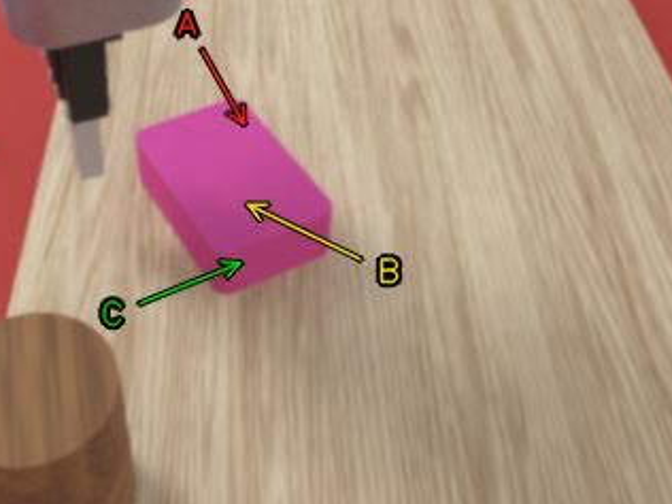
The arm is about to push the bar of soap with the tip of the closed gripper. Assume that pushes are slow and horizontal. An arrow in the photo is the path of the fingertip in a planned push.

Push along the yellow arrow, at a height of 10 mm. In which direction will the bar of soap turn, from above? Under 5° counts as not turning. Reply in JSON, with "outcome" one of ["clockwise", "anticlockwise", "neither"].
{"outcome": "neither"}
